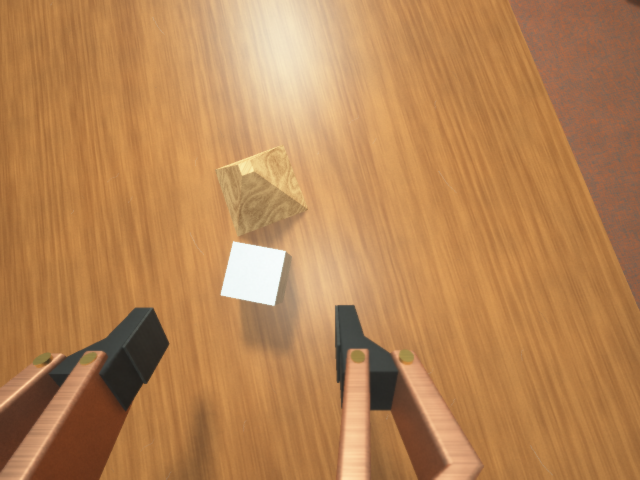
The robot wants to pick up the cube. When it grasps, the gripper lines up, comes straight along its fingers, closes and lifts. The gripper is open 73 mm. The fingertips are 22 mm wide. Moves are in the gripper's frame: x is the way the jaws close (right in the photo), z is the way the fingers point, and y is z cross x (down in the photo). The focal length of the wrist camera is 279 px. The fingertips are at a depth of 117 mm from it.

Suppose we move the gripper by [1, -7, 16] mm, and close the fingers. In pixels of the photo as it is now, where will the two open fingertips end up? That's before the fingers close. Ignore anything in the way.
[176, 287] and [335, 285]

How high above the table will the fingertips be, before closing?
33 mm

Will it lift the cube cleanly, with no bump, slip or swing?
No
